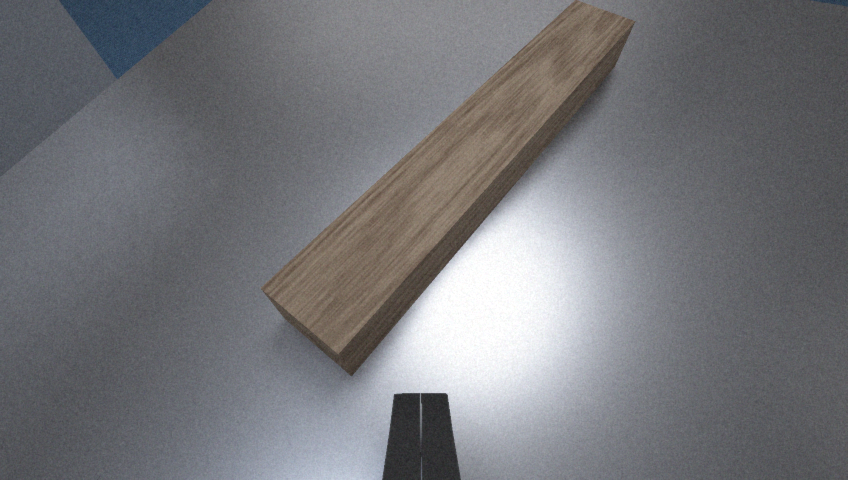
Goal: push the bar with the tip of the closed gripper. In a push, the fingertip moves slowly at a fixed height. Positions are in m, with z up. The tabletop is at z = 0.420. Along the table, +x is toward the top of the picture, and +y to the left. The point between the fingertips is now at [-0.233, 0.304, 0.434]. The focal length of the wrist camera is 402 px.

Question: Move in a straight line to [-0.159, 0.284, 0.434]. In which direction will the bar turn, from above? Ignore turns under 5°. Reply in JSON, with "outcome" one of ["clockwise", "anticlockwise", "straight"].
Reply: {"outcome": "clockwise"}
